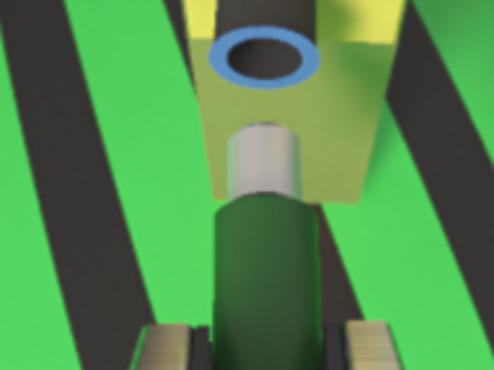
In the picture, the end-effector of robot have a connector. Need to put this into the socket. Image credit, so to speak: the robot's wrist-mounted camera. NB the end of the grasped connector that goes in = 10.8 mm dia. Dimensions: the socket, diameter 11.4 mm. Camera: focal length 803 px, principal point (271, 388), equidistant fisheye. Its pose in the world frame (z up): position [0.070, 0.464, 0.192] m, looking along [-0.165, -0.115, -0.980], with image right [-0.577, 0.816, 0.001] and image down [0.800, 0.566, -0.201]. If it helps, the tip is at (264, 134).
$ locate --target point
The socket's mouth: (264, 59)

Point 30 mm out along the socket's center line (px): (257, 245)
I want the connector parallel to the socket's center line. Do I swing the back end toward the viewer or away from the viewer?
Away
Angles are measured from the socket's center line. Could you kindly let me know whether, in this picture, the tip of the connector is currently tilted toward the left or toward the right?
The tip is tilted toward the left.
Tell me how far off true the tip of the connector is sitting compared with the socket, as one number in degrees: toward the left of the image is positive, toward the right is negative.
2°
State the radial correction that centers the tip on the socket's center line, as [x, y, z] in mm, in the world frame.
[0.2, -0.2, 6.0]
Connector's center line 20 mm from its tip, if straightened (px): (259, 259)
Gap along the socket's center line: 9.7 mm
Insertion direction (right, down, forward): [0.03, -0.98, 0.20]
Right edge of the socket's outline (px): (302, 60)
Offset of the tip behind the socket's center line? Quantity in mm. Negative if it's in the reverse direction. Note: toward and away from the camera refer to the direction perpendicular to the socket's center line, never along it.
6.0
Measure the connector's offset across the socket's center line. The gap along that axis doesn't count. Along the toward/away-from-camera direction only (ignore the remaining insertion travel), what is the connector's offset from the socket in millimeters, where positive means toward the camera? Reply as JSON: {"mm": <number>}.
{"mm": -6.0}
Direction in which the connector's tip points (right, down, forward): [-0.01, -0.97, 0.23]
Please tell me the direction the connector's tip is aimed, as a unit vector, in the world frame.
[-0.81, -0.59, -0.03]
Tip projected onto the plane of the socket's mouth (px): (266, 81)
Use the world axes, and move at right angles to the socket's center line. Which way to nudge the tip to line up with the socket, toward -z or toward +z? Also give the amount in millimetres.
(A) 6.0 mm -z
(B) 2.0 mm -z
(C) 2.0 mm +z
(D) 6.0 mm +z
D
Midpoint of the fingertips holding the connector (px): (267, 355)
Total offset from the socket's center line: 6.0 mm
